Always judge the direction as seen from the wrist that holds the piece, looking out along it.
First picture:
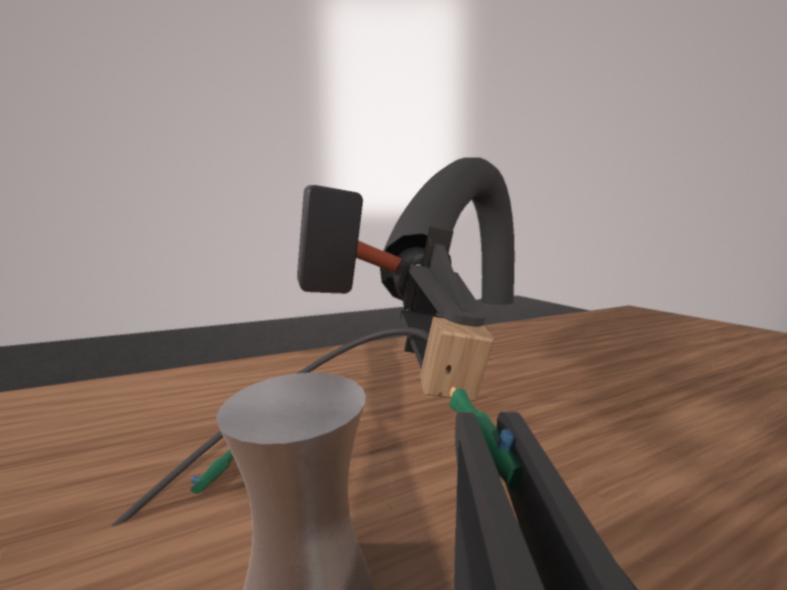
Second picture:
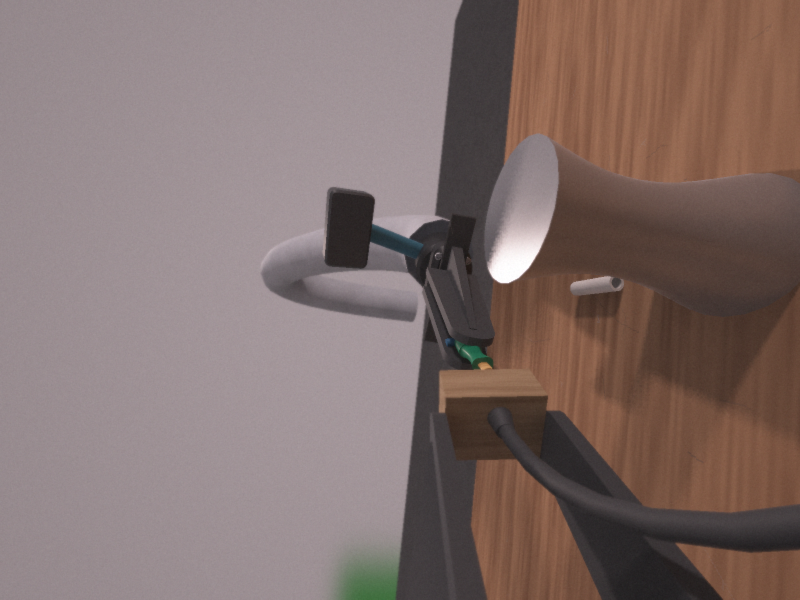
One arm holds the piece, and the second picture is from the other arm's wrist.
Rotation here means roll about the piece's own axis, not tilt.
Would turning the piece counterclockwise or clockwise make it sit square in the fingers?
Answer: Counterclockwise
